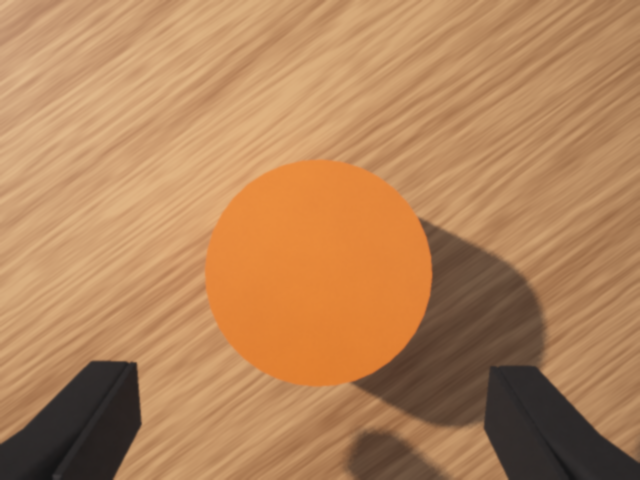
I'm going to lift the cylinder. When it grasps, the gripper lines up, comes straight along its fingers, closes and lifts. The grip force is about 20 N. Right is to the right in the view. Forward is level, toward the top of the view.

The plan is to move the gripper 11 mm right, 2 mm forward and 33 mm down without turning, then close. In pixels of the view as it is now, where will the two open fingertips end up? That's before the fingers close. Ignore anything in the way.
(221, 352) and (491, 355)

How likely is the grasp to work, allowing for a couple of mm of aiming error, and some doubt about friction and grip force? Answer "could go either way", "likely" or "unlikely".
unlikely

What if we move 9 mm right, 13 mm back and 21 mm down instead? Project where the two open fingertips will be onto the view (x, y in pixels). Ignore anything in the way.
(205, 423) and (497, 426)

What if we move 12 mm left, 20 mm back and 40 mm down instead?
(140, 424) and (397, 427)

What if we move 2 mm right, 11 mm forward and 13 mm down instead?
(168, 331) and (479, 335)

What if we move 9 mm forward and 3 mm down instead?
(144, 344) and (481, 348)

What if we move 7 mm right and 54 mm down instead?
(218, 343) and (454, 346)
